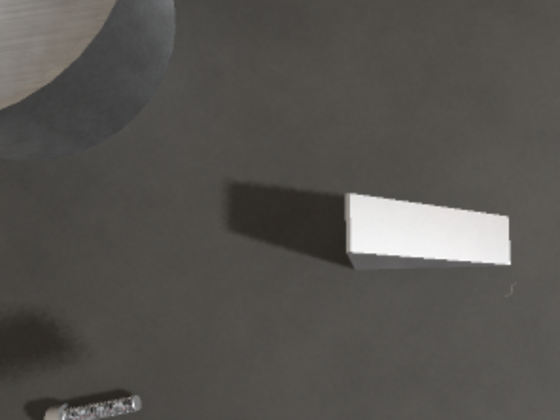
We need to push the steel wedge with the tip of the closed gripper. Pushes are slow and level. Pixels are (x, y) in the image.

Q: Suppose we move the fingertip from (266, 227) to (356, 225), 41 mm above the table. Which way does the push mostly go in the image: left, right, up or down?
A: right

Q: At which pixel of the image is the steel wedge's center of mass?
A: (410, 237)

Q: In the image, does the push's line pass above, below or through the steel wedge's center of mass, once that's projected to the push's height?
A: Through it

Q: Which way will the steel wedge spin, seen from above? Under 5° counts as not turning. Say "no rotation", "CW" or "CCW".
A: no rotation
